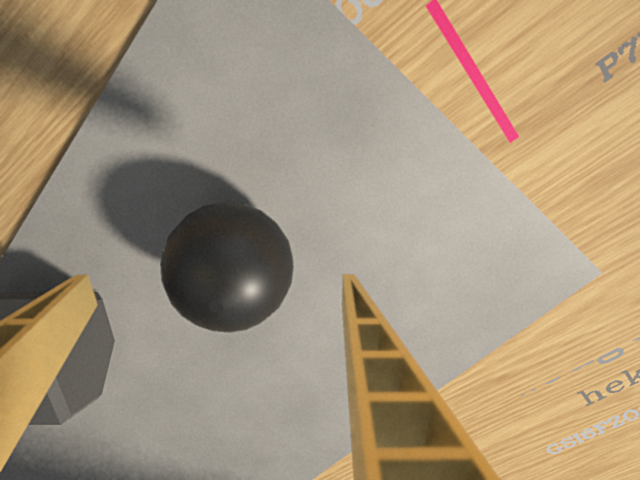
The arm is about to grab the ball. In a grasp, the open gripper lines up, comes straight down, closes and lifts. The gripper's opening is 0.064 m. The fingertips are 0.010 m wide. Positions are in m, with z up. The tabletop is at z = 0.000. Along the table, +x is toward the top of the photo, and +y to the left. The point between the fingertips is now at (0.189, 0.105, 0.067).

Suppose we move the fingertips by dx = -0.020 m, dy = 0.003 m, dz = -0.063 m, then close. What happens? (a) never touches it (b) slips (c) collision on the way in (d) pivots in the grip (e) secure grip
e

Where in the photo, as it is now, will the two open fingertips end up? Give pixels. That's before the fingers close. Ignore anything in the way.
(166, 239) and (324, 239)

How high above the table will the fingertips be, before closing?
0.005 m
